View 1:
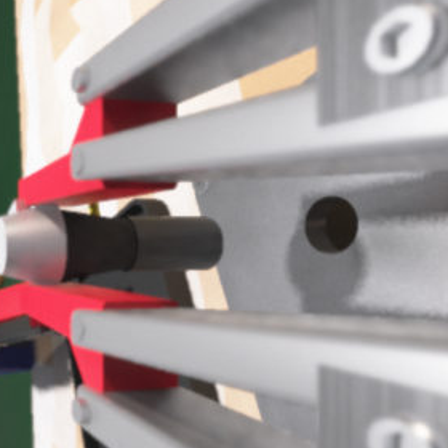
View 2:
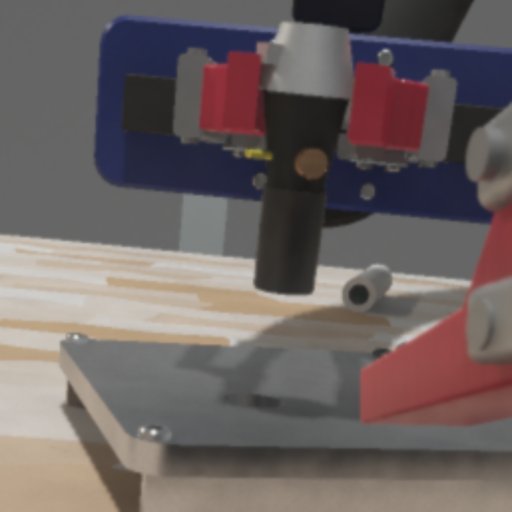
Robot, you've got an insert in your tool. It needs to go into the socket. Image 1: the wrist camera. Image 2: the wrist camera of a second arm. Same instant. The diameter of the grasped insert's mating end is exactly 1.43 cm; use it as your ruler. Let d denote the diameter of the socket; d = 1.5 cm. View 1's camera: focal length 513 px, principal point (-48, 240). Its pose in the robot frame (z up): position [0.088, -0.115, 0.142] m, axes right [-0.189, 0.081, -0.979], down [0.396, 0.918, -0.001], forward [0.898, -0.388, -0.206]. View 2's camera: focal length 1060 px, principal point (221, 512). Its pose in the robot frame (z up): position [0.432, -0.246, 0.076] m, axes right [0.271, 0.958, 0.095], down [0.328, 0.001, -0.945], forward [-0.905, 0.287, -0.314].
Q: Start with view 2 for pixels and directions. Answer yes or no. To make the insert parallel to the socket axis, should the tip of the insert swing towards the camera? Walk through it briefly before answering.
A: If it were straight, the insert would be seen about 84° from end-on
It's seen about 80° from end-on
Its tail end leans 84 - 80 = 4° towards the camera, so its tip points away from the camera
Answer: Yes

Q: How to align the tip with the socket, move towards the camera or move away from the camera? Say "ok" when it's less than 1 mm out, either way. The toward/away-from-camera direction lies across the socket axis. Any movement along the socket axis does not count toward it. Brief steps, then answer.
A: View 2: tip at (283, 289), socket at (254, 400)
View 1: tip at (206, 243), socket at (330, 225)
Let g be the gap along the axis, d the offset away from view 2's camera, and s the offset to the right in view 2
s ≈ 4.0 mm
In view 2 it looks 26.0 mm out along the axis: 0.98 g + 0.21 d = 26.0
In view 1 it looks 26.1 mm out along the axis: 0.67 g - 0.74 d - 0.08 s = 26.1
Solving: g = 28.6 mm, d = -9.8 mm
Answer: Away

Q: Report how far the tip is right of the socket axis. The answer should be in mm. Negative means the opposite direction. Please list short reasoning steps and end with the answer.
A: Tip at (283, 289), socket at (254, 400)
Gap along the axis ≈ 28.7 mm
Pushed straight in, it lands at (269, 410)
Its miss has a component of 16.4 px right
Scale that way ≈ 4.09 px/mm
Offset = 16.4 / 4.09 = 4.0 mm
Answer: 4.0

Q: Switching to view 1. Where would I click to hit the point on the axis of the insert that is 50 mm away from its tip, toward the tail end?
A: (22, 245)

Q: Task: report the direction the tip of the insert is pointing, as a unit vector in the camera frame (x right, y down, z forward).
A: [0.99, -0.01, 0.14]

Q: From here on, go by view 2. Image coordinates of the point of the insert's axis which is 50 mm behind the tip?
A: (311, 56)

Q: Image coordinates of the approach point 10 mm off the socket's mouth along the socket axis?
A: (258, 360)

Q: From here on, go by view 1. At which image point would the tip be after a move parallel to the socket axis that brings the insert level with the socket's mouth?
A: (298, 243)
